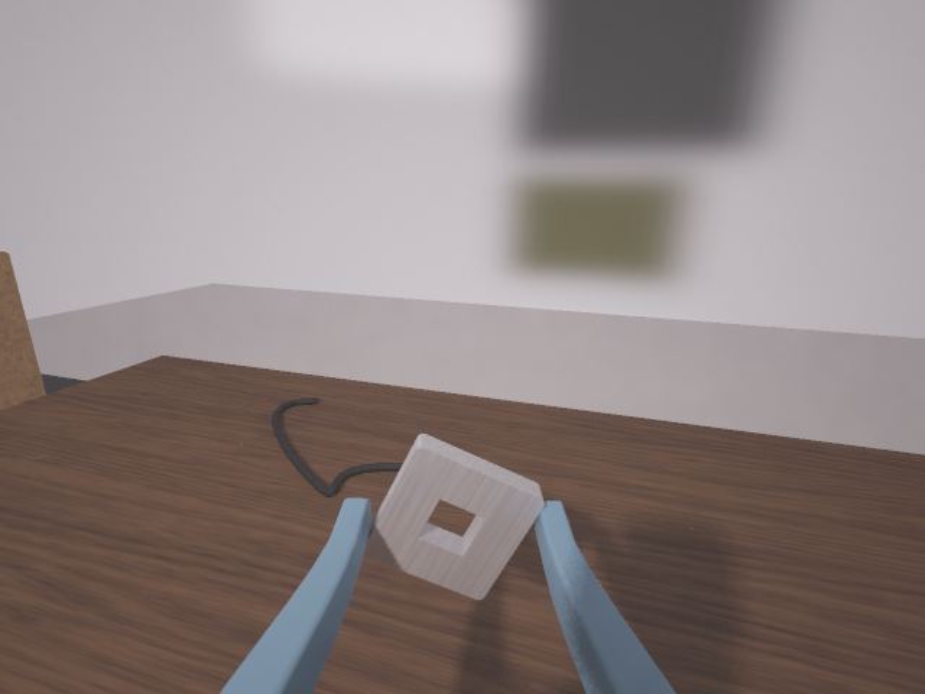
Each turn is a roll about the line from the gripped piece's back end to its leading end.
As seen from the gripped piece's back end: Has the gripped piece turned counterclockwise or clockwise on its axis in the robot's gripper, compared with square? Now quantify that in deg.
26 degrees clockwise
